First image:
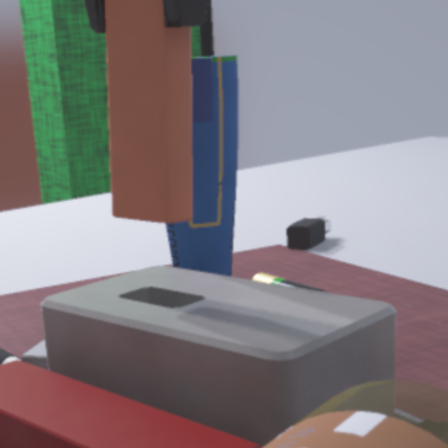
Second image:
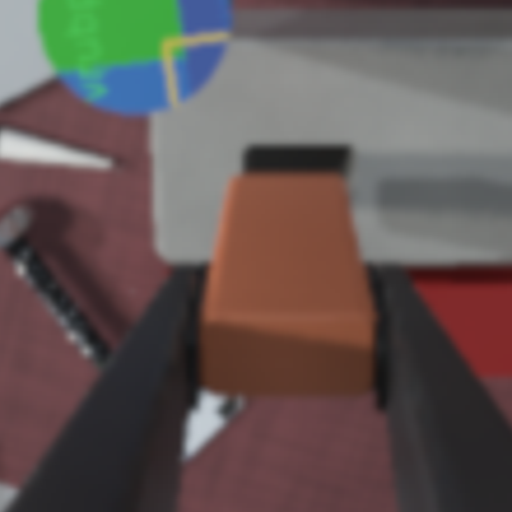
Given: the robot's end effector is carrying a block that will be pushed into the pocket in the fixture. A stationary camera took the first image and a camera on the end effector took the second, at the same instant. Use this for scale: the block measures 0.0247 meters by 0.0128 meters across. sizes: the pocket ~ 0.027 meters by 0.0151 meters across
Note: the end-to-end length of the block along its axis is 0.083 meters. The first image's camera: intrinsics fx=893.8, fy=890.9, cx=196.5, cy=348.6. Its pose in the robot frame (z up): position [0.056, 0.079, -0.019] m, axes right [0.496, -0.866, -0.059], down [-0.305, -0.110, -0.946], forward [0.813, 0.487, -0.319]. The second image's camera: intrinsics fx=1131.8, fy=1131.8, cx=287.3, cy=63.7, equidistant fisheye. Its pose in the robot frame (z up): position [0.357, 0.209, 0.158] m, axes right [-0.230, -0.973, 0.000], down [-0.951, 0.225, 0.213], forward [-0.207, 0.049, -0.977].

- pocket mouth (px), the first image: (161, 296)
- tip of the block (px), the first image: (151, 218)
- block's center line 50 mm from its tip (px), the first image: (148, 44)
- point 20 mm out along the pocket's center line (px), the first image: (156, 232)
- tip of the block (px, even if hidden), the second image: (287, 203)
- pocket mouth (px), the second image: (300, 175)
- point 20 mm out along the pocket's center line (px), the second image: (301, 203)
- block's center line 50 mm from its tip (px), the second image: (287, 281)
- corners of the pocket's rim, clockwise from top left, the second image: (241, 143), (359, 143), (358, 205), (241, 205)
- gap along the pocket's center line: 23.8 mm
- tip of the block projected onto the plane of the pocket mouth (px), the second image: (287, 169)
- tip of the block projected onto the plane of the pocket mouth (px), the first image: (157, 294)
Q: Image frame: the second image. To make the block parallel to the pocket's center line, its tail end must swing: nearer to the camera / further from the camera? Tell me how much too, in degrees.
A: further, 4°
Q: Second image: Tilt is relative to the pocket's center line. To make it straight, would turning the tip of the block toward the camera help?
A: Yes
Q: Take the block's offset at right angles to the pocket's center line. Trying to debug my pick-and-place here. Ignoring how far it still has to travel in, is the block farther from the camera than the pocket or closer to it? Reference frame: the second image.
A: Closer
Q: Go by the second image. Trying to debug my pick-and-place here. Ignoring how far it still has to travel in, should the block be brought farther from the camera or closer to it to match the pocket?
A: Farther
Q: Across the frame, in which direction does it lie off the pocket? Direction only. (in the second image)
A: left
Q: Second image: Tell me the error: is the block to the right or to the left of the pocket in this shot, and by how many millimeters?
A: To the left, 3.0 millimeters
